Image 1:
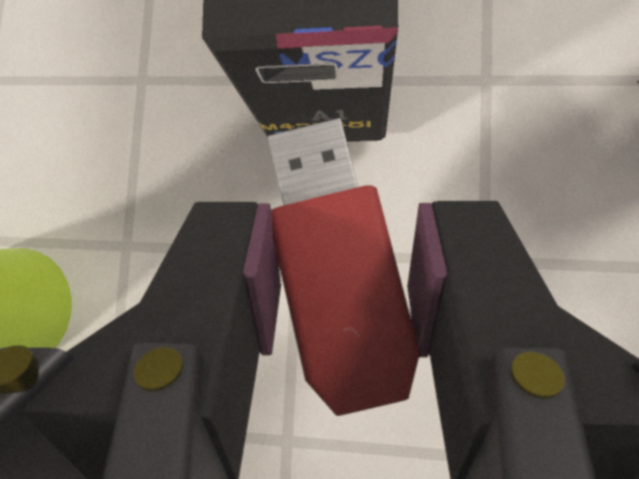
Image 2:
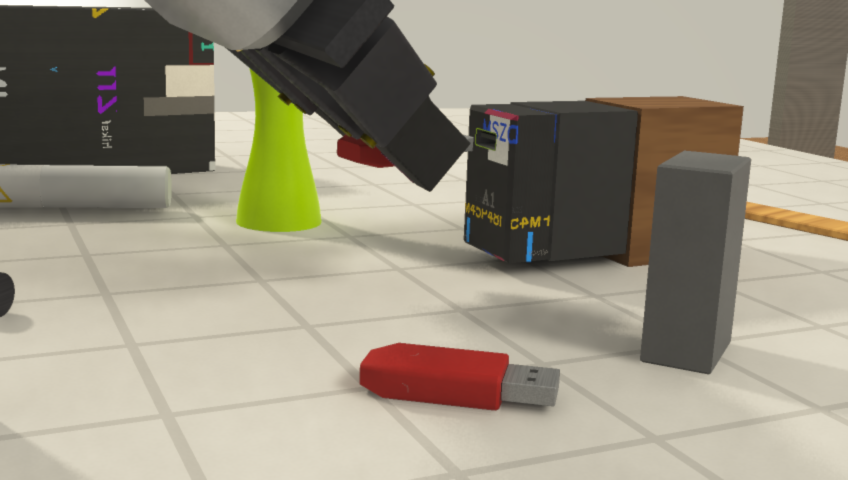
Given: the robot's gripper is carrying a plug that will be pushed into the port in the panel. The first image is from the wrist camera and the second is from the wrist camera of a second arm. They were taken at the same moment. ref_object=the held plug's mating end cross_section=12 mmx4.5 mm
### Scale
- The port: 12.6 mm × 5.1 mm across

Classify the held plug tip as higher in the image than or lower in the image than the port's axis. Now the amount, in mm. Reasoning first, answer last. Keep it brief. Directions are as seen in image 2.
Leading end at (460, 140), port at (485, 139)
Gap along the axis ≈ 10.0 mm
Pushed straight in, it lands at (487, 139)
Its miss has a component of 0.5 px toward the bottom of the picture
Scale that way ≈ 3.13 px/mm
Offset = 0.5 / 3.13 = 0.2 mm
=> Lower, 0.2 mm

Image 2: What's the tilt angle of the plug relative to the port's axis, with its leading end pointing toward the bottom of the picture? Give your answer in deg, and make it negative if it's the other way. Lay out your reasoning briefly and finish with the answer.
Leading end at (460, 140)
30 mm back along its center line: (386, 147)
If it were straight, that would be at (373, 144)
The difference has a component of 3.9 px toward the bottom of the picture
At about 3.35 px/mm, that's 3.9 / 3.35 = 1.2 mm
Its rear end leans asin(1.2 / 30) = 2° that way, so its leading end points toward the top of the picture
=> -2

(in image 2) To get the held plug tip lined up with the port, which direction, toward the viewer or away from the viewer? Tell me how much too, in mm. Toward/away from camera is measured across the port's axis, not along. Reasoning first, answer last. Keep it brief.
Image 2: leading end at (460, 140), port at (485, 139)
Image 1: leading end at (304, 131), port at (297, 73)
Let g be the gap along the axis, d the offset away from image 2's camera, and s the offset downward in image 2
s ≈ 0.1 mm
In image 2 it looks 8.0 mm out along the axis: 0.86 g + 0.5 d = 8.0
In image 1 it looks 1.2 mm across the axis (right is positive): -0.95 d + 0.32 s = 1.2
Solving: g = 10.0 mm, d = -1.2 mm
=> Away, 1.2 mm

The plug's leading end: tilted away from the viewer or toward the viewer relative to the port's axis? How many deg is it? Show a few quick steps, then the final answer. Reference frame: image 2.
If it were straight, the plug would be seen about 61° from end-on
It's seen about 48° from end-on
Its rear end leans 61 - 48 = 13° toward the viewer, so its leading end points away from the viewer
=> Away, 13 degrees

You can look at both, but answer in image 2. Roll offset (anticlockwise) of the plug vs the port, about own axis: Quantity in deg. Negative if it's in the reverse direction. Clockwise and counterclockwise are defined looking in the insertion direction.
-3

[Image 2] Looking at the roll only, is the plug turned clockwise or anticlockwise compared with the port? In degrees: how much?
Clockwise, 3 degrees
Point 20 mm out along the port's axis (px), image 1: (296, 191)
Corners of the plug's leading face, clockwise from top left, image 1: (266, 135), (340, 116), (340, 127), (271, 144)
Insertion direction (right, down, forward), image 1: [0.01, -0.99, 0.11]
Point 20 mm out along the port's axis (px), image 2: (430, 141)
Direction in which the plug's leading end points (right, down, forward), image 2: [0.75, -0.13, 0.64]
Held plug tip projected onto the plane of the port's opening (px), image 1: (305, 72)
